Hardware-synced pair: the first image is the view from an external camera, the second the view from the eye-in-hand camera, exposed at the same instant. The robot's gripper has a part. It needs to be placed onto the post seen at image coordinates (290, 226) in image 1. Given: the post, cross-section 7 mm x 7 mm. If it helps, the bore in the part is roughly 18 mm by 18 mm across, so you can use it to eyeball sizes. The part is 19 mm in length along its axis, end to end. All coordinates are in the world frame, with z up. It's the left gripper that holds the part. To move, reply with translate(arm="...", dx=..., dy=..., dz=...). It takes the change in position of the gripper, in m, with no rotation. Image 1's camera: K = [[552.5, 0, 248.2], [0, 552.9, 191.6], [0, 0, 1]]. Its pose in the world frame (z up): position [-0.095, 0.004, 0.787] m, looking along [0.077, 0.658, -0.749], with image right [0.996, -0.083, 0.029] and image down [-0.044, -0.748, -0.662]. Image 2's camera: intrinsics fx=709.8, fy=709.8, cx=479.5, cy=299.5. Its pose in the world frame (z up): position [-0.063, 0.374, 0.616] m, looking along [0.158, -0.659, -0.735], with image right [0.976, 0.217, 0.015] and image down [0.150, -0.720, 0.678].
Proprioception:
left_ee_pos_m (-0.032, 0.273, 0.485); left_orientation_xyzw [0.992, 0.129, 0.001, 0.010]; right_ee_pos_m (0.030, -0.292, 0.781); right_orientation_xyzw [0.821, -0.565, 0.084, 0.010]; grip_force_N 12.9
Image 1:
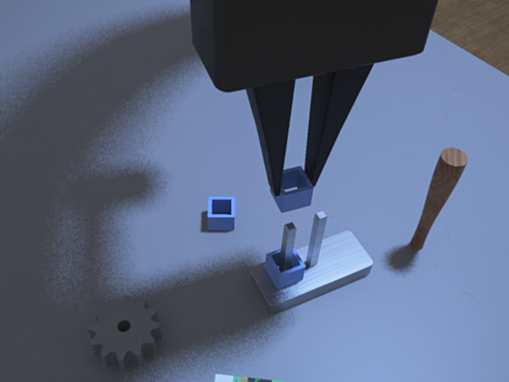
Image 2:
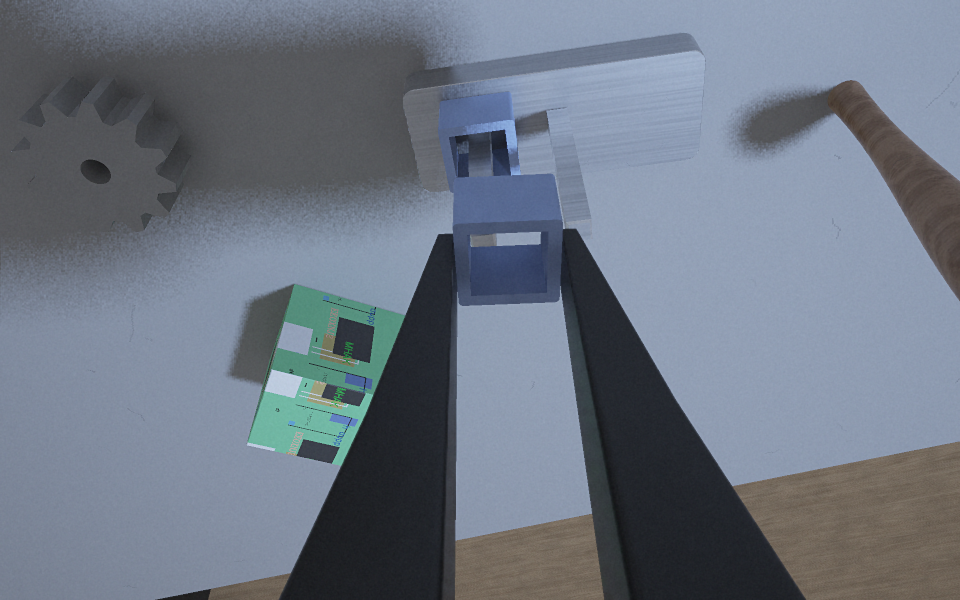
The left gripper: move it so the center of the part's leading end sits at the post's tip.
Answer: translate(arm="left", dx=-0.001, dy=-0.018, dz=-0.011)
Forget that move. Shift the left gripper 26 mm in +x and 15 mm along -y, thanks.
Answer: translate(arm="left", dx=0.026, dy=-0.015, dz=0.000)
